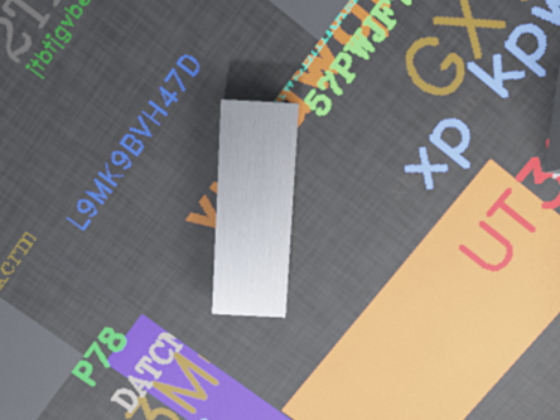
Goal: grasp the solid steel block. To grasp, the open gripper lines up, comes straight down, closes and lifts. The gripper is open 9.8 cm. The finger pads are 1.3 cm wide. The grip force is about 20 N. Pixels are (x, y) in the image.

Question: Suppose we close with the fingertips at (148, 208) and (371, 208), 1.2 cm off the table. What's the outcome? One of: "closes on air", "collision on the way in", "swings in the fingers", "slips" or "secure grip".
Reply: secure grip
